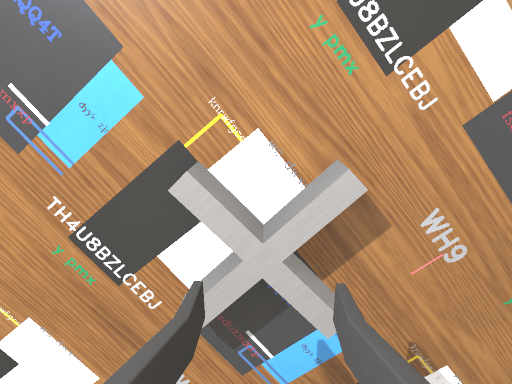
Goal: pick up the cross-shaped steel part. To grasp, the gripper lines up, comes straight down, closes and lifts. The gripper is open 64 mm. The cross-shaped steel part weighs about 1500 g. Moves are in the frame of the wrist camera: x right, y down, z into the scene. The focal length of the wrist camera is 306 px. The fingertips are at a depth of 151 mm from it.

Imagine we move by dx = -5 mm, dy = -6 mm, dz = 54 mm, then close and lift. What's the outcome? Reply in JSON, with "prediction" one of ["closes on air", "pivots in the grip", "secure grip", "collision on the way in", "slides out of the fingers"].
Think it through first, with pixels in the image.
Open fingertips: (209, 262) and (305, 263)
Their height above the table: 37 mm
Way in: clear.
Between the pads: nothing. They close 3 mm short of it.
Answer: {"prediction": "closes on air"}

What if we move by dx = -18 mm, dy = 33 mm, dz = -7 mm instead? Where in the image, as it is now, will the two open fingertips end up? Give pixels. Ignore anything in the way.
(163, 375) and (299, 379)

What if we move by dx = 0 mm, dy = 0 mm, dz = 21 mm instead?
(210, 287) and (324, 289)

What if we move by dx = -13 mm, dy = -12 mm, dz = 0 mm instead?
(177, 275) and (306, 277)

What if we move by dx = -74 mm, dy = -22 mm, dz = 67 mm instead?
(117, 236) and (206, 237)

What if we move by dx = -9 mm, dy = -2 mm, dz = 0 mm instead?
(185, 297) and (315, 299)

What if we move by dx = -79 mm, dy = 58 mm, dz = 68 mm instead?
(109, 347) and (197, 349)

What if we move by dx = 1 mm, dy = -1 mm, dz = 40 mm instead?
(216, 275) and (319, 277)

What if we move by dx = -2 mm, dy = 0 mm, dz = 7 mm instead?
(203, 295) and (327, 297)
